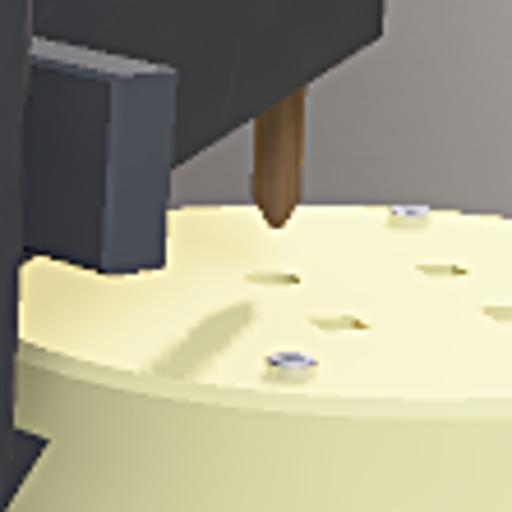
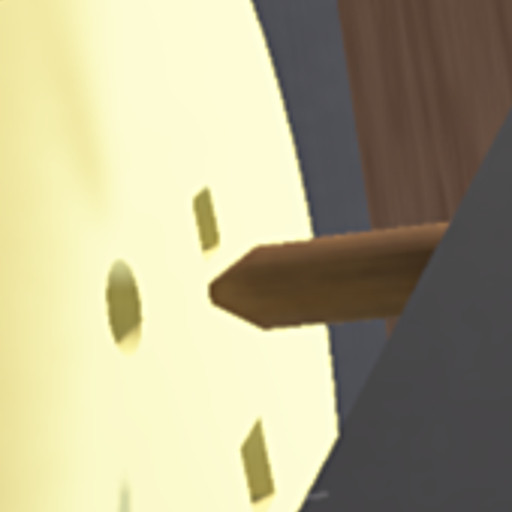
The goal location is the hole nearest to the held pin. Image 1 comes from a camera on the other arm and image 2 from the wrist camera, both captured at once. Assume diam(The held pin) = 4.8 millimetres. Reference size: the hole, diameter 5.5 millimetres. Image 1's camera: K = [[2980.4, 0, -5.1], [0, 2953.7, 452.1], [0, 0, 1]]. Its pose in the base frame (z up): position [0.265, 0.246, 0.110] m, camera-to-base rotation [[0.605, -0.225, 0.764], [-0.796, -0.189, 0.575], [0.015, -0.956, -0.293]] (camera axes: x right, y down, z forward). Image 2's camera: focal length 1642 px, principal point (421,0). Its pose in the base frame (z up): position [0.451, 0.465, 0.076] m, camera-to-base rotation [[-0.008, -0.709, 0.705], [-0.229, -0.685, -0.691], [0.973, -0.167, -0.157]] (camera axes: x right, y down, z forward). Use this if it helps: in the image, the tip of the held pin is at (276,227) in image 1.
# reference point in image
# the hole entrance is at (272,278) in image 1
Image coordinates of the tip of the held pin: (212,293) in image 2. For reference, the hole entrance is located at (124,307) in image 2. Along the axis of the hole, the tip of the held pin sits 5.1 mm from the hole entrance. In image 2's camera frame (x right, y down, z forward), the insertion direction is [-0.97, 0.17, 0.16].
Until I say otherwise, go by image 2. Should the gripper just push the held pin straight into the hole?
Yes. It's lined up and straight, so slide it straight in.
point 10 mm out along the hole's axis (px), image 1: (276,177)
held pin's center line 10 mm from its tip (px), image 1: (279,125)
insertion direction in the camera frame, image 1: [-0.02, 0.96, 0.29]
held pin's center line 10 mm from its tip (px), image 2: (385,273)
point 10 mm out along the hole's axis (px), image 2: (295,282)
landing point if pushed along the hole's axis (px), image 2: (125,305)
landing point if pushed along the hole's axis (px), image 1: (273,278)
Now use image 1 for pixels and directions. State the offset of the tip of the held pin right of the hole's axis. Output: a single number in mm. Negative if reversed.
0.1
